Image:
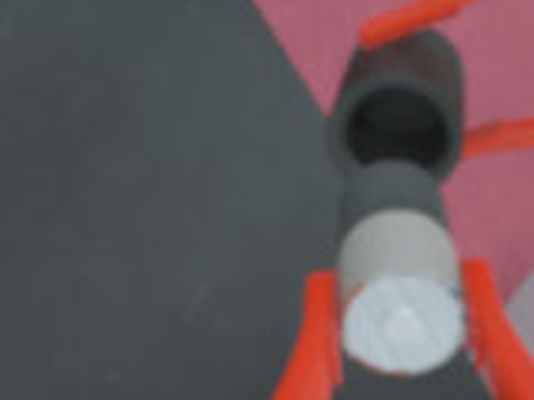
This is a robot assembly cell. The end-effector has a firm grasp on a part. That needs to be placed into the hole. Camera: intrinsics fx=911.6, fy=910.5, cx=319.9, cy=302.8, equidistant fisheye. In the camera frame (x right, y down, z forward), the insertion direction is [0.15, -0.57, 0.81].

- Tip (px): (391, 207)
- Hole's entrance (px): (394, 139)
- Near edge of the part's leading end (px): (399, 160)
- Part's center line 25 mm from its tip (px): (397, 260)
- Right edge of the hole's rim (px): (443, 148)
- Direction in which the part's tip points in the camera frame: [0.02, -0.56, 0.83]
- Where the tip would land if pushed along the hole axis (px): (399, 164)
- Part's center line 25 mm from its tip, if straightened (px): (382, 262)
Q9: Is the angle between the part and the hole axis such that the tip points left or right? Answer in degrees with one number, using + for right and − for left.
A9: -7
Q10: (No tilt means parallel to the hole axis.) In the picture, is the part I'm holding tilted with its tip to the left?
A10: Yes
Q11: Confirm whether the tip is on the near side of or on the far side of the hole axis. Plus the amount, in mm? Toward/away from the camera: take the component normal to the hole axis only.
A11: 7.0 mm to the far side
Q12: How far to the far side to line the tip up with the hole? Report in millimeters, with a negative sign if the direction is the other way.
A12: -7.0
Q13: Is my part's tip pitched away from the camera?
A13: Yes.
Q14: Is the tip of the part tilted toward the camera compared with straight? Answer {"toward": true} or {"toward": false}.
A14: {"toward": false}
